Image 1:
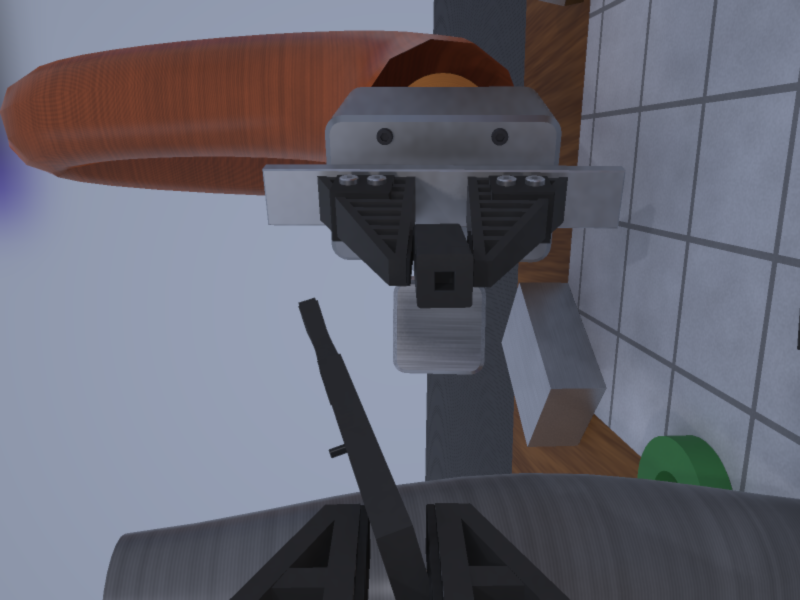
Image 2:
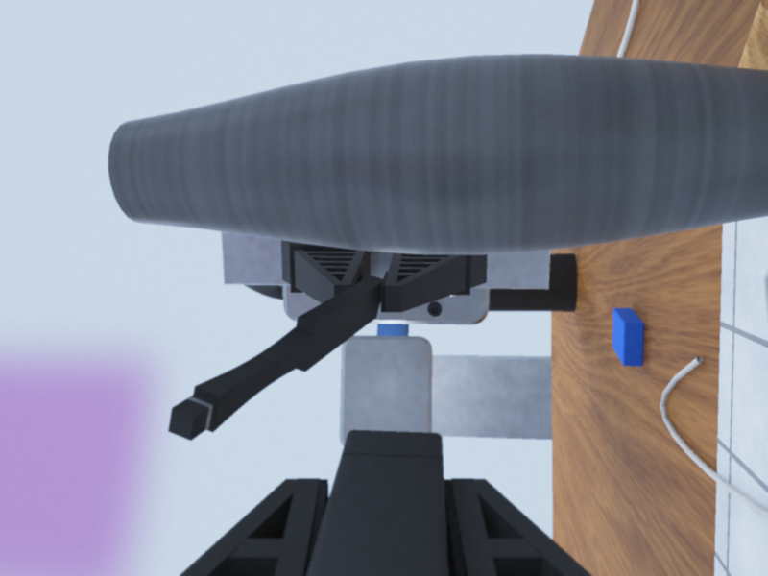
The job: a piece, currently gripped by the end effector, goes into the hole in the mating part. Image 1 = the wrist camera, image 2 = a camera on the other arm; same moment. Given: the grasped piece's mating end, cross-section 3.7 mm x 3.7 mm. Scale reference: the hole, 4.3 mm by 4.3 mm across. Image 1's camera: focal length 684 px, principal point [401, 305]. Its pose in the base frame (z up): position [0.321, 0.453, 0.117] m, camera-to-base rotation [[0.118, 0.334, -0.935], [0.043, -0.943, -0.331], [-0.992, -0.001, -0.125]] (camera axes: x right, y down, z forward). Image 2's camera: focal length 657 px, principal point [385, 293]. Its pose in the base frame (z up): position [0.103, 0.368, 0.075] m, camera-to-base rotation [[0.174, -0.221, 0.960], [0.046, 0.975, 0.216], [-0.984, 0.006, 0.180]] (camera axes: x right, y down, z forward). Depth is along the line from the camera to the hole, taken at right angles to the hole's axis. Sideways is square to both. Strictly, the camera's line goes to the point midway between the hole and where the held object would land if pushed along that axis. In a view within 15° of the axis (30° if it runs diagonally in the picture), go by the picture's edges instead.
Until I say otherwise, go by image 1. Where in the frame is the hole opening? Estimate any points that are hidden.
[444, 281]
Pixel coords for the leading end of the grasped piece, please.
[308, 307]
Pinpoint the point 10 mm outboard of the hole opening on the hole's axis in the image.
[448, 296]
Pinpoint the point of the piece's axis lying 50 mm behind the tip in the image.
[348, 414]
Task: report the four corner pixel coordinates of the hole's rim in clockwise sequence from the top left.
[435, 272], [454, 272], [454, 290], [435, 290]
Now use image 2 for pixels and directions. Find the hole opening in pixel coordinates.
[394, 475]
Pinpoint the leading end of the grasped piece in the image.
[180, 424]
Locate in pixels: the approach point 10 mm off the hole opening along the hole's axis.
[397, 441]
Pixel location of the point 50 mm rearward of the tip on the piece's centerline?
[322, 331]
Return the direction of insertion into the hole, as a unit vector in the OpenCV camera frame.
[-0.07, 0.22, -0.97]
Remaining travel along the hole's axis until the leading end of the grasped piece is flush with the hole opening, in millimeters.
3.7 mm
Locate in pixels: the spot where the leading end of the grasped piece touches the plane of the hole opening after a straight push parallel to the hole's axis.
[170, 436]
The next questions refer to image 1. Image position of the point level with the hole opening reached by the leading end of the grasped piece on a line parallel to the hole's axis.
[310, 301]
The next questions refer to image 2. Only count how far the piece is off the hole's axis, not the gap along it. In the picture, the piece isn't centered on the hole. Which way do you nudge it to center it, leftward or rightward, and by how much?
Rightward, 28.6 mm
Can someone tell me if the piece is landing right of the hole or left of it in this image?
It's landing left of it.
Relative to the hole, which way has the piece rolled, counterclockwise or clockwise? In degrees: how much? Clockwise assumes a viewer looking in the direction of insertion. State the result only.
counterclockwise, 14°
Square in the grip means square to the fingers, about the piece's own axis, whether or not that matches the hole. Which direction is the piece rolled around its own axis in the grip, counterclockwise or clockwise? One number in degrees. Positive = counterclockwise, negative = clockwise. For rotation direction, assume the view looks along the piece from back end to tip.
14
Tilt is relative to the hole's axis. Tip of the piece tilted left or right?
Left
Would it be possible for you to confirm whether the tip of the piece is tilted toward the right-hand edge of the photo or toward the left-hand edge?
It is tilted toward the left-hand edge.
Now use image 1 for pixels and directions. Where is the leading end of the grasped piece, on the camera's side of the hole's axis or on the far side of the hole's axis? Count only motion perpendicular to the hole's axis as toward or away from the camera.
far side
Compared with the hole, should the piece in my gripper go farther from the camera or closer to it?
It should go closer to the camera.
